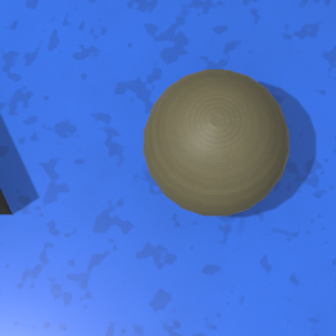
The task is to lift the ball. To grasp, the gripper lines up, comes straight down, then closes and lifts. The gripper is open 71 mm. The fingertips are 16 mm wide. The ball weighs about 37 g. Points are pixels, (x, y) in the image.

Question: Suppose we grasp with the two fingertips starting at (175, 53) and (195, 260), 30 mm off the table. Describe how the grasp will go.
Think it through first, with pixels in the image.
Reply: Way in: clear.
The fingers overlap it by 19 mm from their tips.
Width at the pads: 46 mm
Once gripped, the pads press on it about 15° from head-on.
Weight: about 37 g
Center of mass: (216, 143), 11 mm horizontally from the middle of where it's gripped
The pads can hold that.
Answer: It's held firmly, and lifts cleanly.
